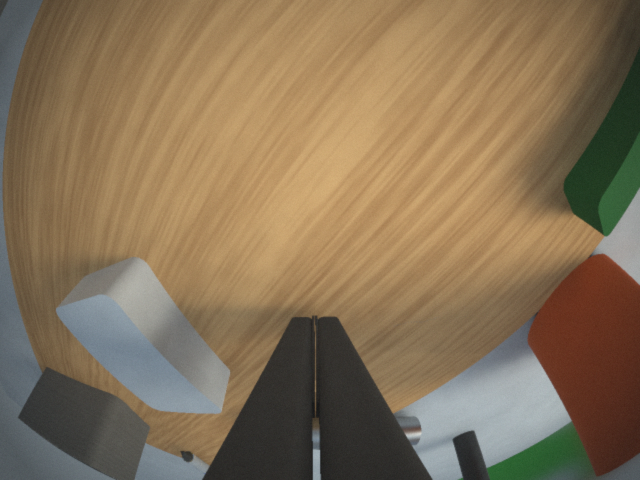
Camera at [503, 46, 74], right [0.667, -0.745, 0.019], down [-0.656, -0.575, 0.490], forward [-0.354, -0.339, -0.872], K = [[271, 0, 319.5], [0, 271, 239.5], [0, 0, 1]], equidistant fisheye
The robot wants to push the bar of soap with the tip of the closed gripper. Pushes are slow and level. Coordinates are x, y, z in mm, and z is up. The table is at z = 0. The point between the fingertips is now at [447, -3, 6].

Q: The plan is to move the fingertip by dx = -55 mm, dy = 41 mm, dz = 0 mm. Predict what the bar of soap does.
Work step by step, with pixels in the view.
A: The push goes from [314, 326] to [163, 337].
In the view, it goes mostly left.
The center of mass is at [144, 349]. Projected to the push's height, it's at [149, 341].
The push's line passes through the center of mass.
Pushing left, through the center of mass, slides it with almost no turn.
Answer: It slides along with almost no turn.

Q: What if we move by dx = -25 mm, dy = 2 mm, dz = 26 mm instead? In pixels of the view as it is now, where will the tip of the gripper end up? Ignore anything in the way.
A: [265, 408]

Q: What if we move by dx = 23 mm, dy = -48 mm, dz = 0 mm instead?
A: [434, 343]
